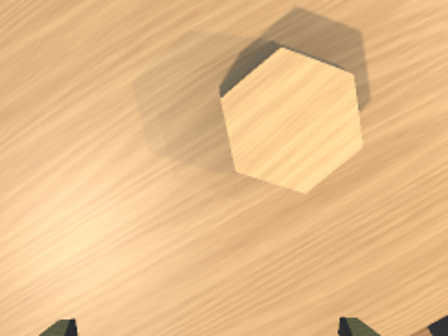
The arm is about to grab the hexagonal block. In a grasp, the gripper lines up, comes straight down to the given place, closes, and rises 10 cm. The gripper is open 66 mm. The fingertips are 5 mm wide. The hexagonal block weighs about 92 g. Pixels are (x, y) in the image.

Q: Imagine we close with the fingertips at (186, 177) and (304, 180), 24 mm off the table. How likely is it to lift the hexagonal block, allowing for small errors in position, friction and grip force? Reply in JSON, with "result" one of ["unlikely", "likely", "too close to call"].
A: {"result": "unlikely"}
